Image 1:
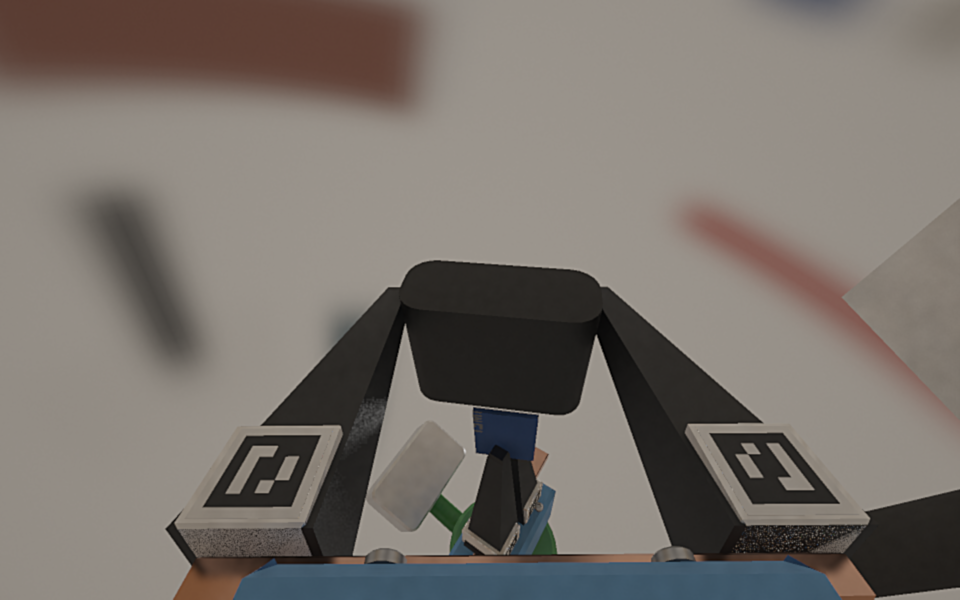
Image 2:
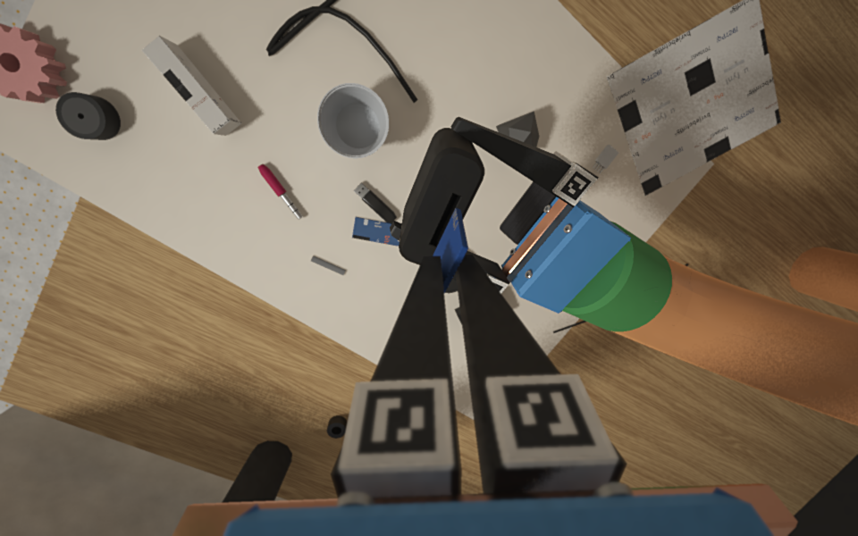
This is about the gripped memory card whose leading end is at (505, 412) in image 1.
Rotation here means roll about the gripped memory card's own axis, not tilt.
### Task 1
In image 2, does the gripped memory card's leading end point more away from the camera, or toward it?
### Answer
Away

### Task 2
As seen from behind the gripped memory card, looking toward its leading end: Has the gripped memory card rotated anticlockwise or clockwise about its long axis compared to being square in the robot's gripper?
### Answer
Clockwise

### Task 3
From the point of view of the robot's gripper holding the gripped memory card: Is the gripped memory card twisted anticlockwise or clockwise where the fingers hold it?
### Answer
Clockwise

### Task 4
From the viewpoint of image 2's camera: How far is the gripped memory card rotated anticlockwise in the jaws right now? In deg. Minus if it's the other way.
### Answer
-24

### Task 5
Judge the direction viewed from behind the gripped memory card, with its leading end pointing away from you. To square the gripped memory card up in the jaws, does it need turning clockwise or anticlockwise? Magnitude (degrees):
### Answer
24 deg anticlockwise
